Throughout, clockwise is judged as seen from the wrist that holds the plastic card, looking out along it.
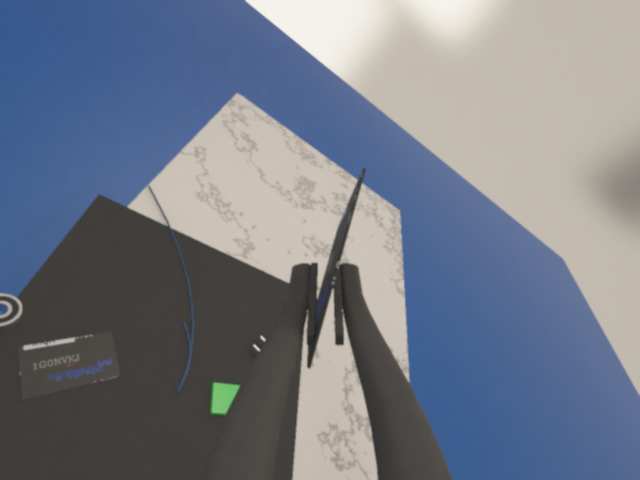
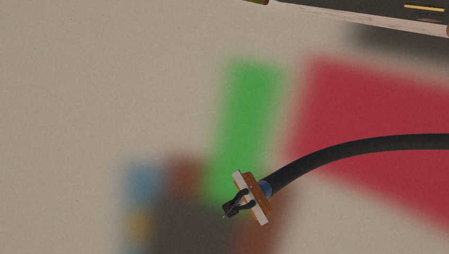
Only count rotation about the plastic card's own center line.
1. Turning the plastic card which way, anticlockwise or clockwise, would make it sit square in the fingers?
Anticlockwise
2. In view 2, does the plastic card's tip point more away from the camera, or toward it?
Toward
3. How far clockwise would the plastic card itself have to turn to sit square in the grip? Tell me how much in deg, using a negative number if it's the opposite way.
-16
